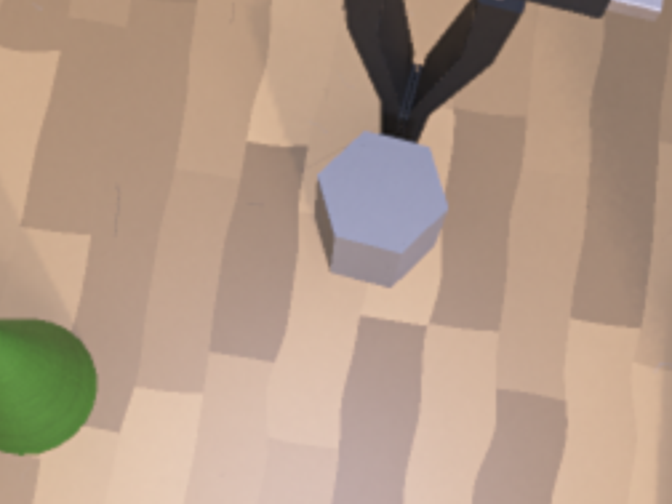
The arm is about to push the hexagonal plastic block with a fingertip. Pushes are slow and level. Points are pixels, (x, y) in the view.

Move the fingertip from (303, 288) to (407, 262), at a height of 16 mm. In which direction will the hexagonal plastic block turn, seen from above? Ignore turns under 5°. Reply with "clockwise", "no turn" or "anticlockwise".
anticlockwise
